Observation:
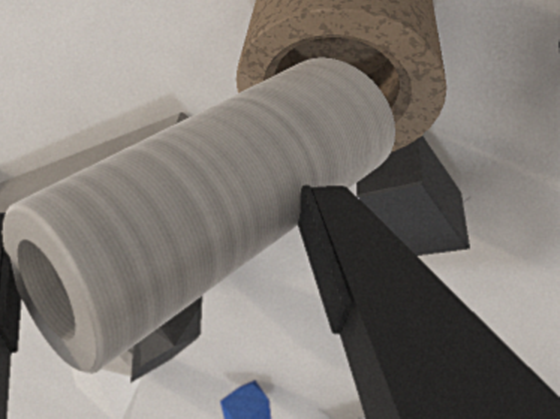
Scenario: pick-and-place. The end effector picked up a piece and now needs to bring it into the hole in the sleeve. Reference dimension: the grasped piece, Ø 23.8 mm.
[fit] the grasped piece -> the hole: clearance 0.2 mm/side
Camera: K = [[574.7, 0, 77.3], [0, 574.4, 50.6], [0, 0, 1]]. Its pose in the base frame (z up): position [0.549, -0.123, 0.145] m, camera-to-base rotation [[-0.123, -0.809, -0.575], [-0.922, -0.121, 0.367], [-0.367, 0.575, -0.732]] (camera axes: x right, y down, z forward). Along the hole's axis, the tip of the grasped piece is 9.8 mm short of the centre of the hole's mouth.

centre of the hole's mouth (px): x=333, y=90
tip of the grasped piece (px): x=333, y=116
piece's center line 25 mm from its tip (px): x=249, y=166
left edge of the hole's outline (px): x=272, y=86
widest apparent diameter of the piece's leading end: 130 px
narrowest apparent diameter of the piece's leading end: 97 px
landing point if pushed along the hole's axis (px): x=335, y=84
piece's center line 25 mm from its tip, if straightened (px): x=326, y=216
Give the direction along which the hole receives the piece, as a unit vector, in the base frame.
[0.00, 0.00, -1.00]
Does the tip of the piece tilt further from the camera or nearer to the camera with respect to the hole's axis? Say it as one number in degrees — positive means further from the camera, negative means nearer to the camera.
+14
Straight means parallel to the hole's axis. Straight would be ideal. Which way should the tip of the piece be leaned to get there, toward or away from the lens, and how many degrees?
Toward the lens, 14°
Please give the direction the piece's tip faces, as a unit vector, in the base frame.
[-0.17, -0.52, -0.84]
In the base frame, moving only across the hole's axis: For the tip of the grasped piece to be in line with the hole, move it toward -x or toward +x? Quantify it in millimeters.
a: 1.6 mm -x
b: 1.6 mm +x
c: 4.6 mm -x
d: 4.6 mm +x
a
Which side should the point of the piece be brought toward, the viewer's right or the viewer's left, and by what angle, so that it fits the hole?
The viewer's left, 30°
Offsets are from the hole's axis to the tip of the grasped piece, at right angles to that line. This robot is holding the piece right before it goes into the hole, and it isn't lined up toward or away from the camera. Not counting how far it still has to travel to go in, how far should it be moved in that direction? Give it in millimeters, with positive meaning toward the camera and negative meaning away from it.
-1.6 mm
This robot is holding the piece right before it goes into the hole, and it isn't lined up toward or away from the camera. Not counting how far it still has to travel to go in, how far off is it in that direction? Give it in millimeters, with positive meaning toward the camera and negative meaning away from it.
+1.6 mm
